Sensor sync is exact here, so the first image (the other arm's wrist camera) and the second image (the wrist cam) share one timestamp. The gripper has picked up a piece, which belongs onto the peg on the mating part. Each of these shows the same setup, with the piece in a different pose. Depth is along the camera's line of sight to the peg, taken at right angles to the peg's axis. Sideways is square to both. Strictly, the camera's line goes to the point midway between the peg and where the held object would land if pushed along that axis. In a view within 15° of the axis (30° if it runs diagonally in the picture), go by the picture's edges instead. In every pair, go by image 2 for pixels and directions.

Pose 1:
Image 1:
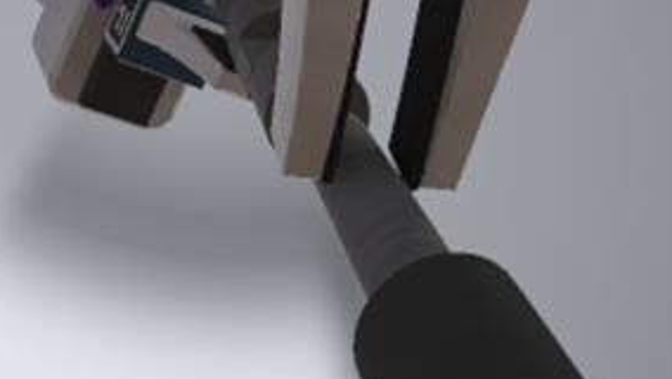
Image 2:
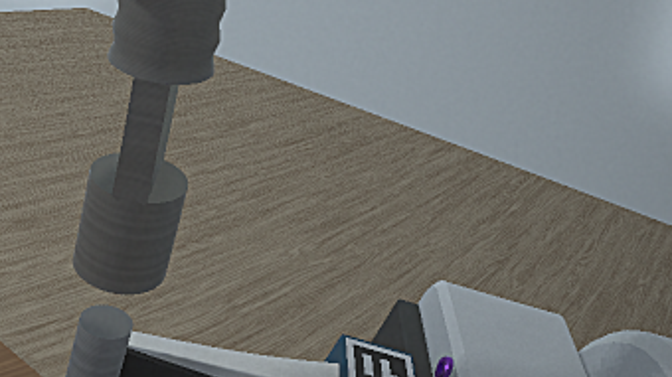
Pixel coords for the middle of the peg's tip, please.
[106, 321]
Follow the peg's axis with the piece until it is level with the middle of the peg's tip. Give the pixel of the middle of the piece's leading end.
[105, 321]

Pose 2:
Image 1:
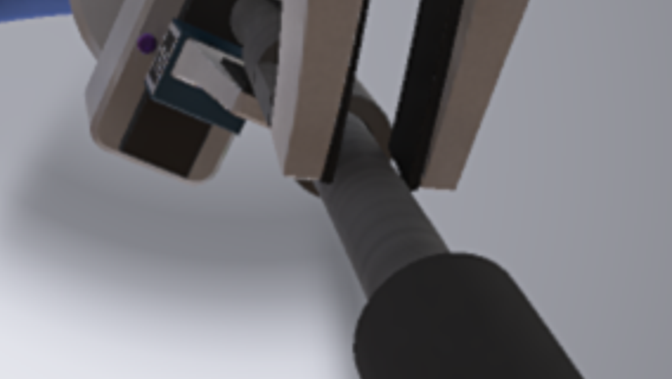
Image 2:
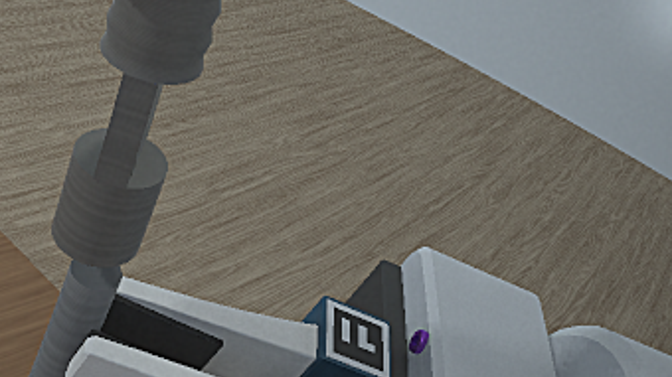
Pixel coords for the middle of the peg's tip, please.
[96, 270]
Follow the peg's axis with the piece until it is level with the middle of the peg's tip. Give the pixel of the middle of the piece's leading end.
[87, 258]

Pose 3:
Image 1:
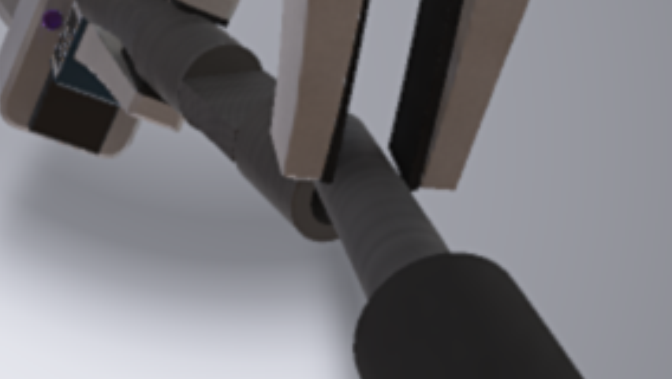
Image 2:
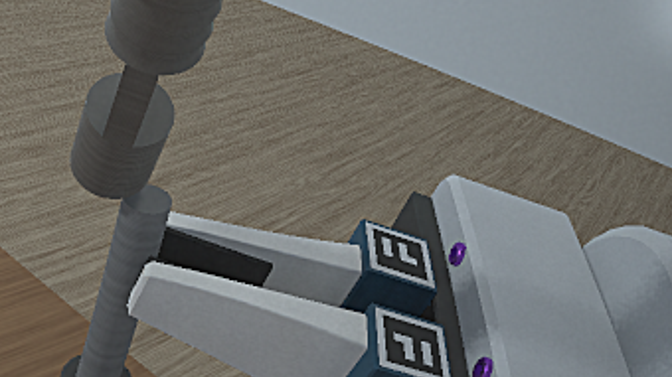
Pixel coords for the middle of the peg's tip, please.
[147, 198]
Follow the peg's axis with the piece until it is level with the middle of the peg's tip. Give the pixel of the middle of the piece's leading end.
[107, 180]
